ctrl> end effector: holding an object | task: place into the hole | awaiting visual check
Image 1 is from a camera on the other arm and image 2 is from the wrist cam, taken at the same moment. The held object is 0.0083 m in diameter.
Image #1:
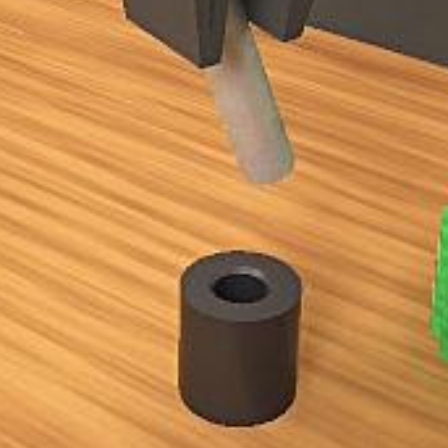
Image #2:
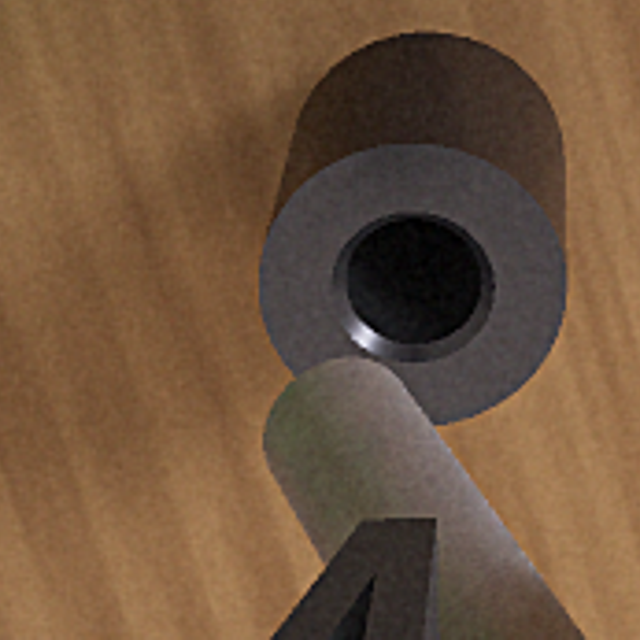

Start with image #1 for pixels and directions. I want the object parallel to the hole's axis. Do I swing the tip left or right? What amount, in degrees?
17° left
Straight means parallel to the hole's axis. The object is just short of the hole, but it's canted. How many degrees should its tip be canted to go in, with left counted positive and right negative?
+17°
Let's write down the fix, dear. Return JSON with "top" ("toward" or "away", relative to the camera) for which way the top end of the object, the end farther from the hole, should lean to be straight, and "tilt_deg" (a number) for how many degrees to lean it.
{"top": "away", "tilt_deg": 15}
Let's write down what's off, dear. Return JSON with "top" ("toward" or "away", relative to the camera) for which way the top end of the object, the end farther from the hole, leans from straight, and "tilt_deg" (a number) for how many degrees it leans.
{"top": "toward", "tilt_deg": 15}
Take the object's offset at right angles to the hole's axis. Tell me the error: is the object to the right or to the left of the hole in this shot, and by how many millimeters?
To the right, 3.5 millimeters
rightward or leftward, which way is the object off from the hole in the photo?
rightward
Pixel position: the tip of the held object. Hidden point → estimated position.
(268, 165)
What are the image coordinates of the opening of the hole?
(240, 284)
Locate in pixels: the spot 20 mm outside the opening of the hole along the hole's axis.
(244, 172)
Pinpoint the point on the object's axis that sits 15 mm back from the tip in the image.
(241, 90)
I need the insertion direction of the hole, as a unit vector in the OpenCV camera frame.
[-0.02, 0.90, 0.44]
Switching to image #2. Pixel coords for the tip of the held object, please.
(337, 428)
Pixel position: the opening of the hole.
(413, 287)
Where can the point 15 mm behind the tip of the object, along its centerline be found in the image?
(430, 572)
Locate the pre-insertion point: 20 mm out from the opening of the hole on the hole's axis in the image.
(393, 450)
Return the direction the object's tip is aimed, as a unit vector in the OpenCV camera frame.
[-0.40, -0.23, 0.89]
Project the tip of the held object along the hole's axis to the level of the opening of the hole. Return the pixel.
(365, 258)
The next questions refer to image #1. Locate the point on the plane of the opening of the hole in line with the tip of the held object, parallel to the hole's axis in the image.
(263, 284)
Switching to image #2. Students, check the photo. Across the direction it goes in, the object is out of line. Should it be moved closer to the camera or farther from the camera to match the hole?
Farther
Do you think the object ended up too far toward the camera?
Yes
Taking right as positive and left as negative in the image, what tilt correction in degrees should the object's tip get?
22°
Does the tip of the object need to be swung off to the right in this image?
Yes.
